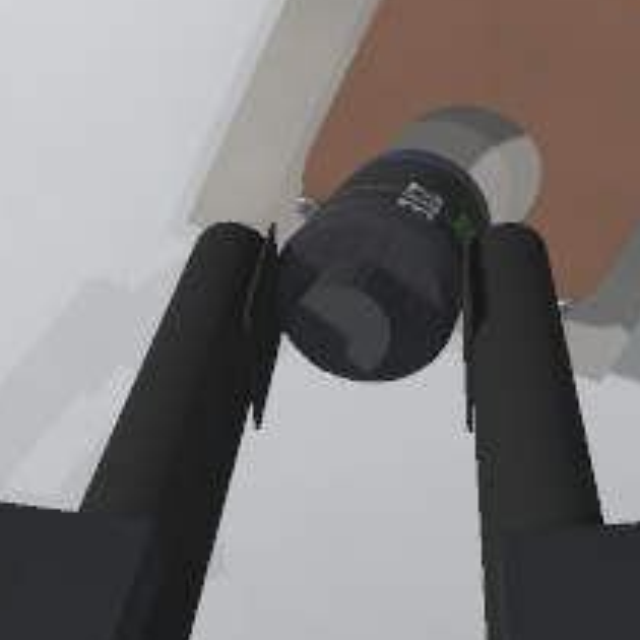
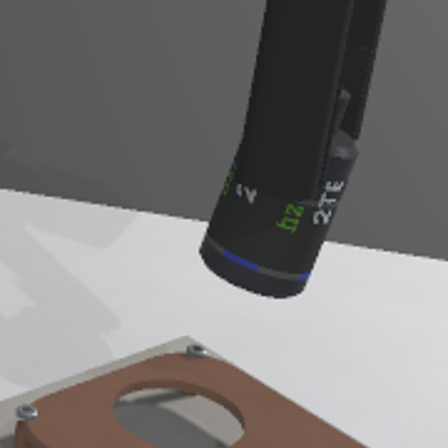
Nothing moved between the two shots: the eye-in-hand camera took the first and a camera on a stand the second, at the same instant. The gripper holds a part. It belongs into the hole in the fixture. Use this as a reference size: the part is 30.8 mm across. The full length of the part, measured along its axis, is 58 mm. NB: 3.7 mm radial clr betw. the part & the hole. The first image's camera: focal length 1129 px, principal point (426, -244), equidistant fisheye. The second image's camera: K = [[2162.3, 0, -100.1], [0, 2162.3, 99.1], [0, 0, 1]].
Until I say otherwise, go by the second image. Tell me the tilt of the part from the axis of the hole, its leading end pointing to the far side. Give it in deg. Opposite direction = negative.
-8
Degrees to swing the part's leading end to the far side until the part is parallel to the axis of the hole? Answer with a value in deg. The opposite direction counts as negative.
+8
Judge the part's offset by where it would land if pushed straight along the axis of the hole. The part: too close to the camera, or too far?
Too far
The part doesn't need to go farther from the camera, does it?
No, it doesn't.
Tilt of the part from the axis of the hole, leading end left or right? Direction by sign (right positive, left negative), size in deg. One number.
-11
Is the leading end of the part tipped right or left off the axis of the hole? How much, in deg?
11° left
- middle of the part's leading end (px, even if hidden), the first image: (415, 221)
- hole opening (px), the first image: (462, 180)
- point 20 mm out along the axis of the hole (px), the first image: (464, 216)
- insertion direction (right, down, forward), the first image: [0.00, -0.04, 1.00]
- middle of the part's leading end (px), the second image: (249, 275)
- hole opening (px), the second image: (178, 414)
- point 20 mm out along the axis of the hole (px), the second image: (188, 353)
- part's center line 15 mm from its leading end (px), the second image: (268, 227)
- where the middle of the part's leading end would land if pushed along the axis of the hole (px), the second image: (224, 410)
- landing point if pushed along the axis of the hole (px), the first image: (417, 140)
